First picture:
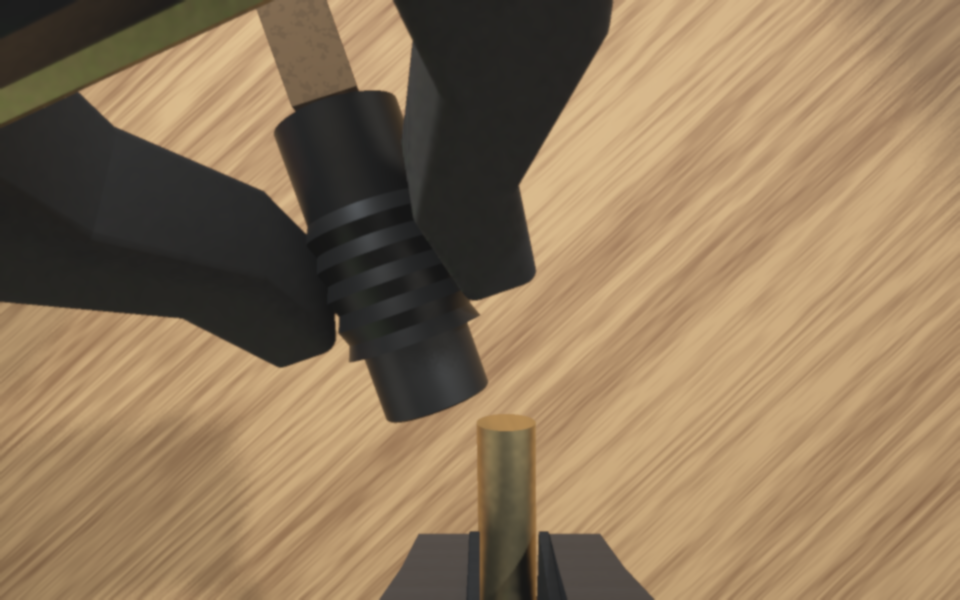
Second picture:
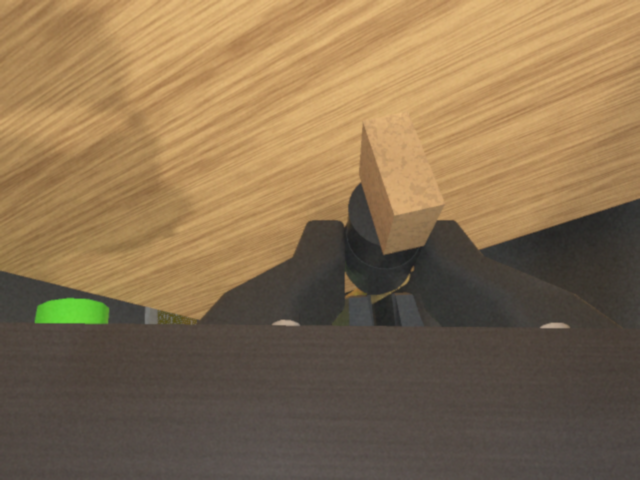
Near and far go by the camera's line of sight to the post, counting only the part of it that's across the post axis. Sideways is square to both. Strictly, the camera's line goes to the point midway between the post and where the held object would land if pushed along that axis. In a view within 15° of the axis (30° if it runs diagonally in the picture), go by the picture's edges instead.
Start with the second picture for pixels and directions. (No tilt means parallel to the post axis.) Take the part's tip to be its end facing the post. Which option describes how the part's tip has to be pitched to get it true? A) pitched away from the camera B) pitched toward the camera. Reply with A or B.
B
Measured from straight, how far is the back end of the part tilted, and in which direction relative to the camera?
15°, toward the camera
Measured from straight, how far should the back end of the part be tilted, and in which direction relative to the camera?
15°, away from the camera
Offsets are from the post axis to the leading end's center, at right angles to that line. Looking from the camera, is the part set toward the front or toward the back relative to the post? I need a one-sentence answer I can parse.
It is set toward the front.
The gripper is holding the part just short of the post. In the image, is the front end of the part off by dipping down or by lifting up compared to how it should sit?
down
